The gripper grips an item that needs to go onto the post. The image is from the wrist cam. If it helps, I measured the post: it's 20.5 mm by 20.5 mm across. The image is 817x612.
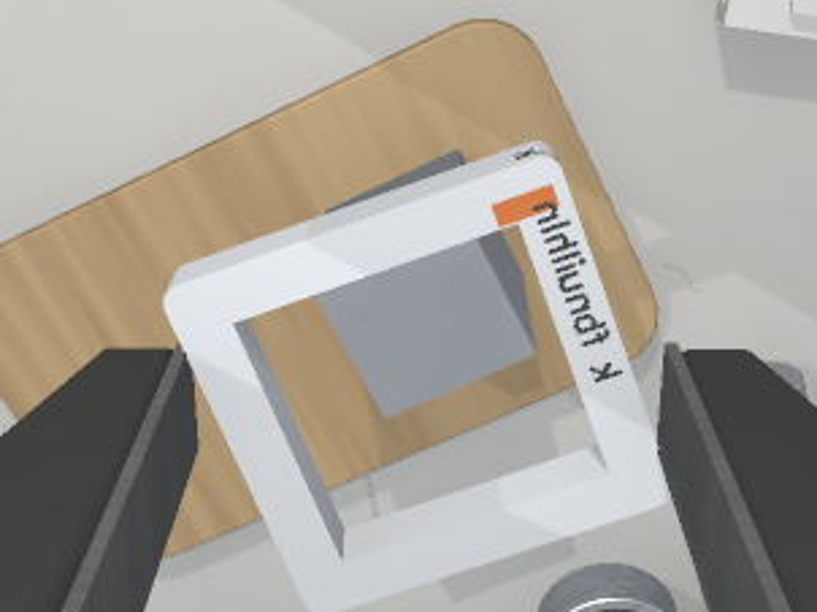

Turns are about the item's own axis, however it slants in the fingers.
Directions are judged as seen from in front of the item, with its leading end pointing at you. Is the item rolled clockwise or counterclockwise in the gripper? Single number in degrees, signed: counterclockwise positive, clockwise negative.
-20

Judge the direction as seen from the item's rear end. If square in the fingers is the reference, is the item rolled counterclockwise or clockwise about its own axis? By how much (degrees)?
counterclockwise, 20°

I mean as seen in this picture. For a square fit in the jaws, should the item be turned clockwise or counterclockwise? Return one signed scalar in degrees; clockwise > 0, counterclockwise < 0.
20

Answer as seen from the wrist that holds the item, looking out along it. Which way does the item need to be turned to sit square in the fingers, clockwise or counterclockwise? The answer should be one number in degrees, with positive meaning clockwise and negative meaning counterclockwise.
20
